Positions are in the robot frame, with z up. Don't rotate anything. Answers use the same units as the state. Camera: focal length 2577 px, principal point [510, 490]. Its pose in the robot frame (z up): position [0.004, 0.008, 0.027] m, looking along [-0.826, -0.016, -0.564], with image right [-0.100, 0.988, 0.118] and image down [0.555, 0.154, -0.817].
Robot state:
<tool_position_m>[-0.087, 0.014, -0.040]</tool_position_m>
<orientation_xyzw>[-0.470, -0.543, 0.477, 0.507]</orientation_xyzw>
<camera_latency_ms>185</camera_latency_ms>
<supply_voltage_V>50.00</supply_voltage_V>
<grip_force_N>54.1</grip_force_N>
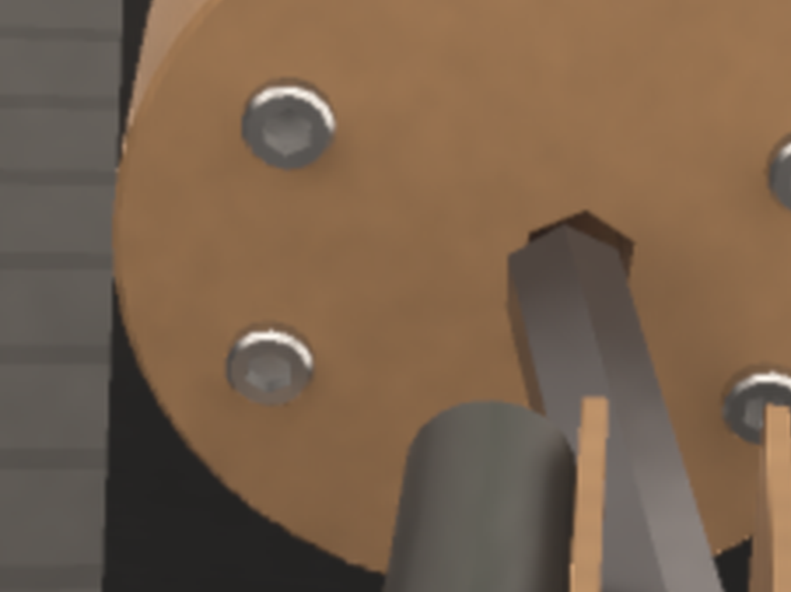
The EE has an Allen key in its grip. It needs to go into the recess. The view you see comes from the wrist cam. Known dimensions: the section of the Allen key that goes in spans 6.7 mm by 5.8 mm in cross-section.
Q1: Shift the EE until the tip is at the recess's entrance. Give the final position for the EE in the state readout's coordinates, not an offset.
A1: [-0.097, 0.015, -0.045]
